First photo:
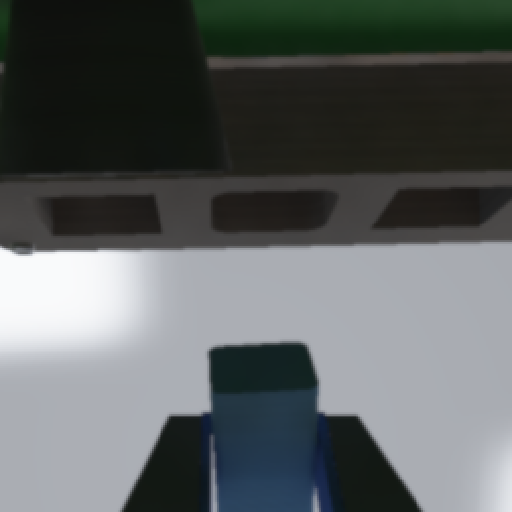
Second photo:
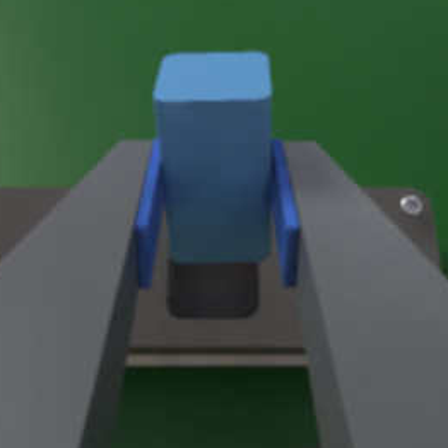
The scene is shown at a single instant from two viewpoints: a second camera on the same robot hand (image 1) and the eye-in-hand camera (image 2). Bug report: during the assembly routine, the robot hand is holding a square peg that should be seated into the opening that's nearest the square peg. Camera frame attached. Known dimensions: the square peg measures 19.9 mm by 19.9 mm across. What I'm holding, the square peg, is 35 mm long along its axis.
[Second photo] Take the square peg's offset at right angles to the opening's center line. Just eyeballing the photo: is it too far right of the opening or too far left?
It's too far right.
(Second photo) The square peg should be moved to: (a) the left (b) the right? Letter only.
a
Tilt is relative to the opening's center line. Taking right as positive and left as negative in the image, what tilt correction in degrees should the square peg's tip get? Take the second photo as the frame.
-1.6°
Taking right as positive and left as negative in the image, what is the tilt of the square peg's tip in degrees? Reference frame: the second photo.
1.6°
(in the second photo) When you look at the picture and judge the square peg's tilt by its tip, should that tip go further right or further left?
The tip should go further left.
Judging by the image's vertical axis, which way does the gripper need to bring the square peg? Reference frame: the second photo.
Down
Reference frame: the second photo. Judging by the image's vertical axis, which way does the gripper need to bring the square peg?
Down
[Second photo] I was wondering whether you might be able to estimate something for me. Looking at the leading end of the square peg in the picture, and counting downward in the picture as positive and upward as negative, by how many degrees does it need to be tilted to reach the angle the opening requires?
-34.5°
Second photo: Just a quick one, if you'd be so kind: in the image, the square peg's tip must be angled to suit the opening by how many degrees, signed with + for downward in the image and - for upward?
-34.5°
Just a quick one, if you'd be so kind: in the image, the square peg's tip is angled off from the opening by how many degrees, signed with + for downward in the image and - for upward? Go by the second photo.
+34.5°
